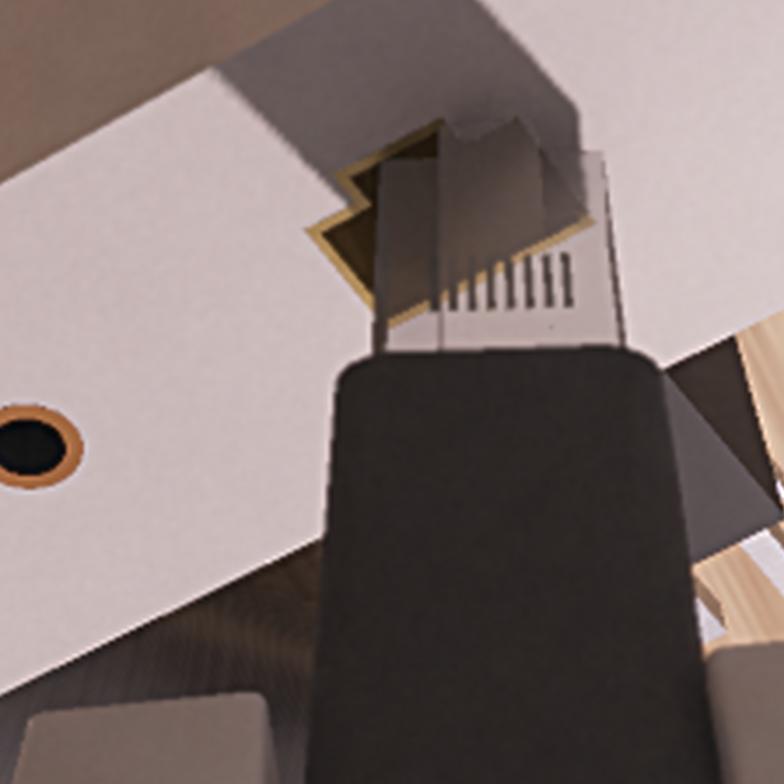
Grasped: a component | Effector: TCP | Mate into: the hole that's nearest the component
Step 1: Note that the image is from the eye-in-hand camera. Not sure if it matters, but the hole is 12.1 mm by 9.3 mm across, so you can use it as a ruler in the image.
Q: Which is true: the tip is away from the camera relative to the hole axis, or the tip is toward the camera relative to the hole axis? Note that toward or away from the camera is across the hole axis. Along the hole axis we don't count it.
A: toward

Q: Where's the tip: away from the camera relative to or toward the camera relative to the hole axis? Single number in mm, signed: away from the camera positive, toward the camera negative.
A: -2.0

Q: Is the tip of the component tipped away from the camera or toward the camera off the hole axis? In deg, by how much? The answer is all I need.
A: toward, 2°

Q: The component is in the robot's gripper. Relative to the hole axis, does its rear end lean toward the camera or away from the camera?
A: away

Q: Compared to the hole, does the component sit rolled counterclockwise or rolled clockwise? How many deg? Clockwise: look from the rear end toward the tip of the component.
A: clockwise, 27°

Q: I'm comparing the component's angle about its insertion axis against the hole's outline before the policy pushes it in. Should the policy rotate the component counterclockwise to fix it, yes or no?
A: Yes.
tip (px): (495, 200)
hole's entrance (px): (450, 226)

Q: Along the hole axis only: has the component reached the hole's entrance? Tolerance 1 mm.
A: yes
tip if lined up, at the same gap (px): (451, 234)
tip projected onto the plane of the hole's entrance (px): (494, 192)
